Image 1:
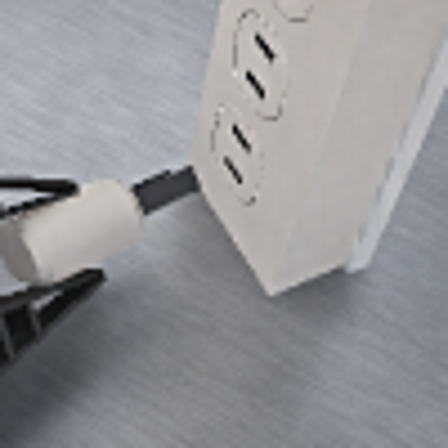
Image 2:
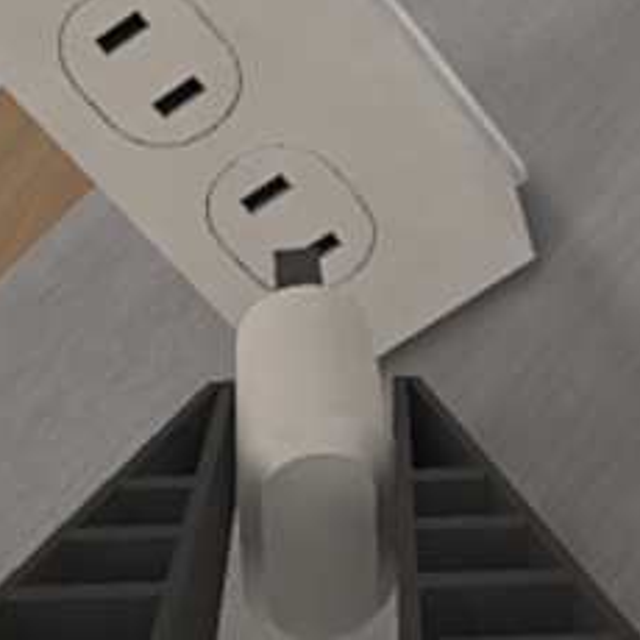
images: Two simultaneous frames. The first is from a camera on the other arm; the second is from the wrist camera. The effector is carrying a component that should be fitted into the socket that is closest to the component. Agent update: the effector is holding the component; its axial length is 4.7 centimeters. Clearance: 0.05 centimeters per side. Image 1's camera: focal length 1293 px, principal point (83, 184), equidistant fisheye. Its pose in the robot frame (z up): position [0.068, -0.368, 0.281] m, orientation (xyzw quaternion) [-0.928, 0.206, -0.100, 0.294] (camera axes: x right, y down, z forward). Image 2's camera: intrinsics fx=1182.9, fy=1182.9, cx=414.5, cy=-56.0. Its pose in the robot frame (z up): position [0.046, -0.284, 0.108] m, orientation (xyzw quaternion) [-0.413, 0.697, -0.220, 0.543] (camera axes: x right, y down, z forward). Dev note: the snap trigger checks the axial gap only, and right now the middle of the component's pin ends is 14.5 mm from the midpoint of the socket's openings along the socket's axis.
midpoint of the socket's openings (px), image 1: (237, 154)
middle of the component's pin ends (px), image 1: (185, 178)
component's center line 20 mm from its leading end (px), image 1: (116, 211)
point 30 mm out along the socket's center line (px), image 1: (130, 194)
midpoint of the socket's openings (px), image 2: (291, 223)
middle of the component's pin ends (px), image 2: (297, 290)
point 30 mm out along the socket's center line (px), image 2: (284, 353)
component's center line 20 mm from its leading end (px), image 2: (305, 381)
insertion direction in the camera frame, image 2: [-0.07, -0.34, 0.94]
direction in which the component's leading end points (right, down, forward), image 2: [-0.14, -0.29, 0.95]
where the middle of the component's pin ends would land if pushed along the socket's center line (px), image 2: (299, 232)
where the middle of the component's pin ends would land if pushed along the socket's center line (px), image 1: (235, 159)
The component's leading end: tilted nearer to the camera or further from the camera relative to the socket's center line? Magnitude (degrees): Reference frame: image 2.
3° further
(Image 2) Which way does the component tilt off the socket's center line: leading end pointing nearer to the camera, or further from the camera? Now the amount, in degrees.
3° further
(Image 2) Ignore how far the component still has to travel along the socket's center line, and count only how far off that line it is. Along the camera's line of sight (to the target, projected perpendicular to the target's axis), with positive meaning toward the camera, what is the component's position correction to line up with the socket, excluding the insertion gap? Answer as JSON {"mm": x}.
{"mm": 1.7}
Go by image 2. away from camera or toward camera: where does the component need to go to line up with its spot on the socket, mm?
toward camera, 1.7 mm
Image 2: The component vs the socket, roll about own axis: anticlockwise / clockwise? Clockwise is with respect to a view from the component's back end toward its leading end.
clockwise
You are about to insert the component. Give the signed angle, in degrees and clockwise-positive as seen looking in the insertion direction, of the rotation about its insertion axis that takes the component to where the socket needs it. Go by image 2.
-35°
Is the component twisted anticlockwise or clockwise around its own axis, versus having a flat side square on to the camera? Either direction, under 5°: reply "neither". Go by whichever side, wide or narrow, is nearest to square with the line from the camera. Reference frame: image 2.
neither
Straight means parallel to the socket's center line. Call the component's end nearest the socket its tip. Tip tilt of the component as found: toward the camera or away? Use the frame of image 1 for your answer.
As found, the tip is tilted 2° away from the camera.
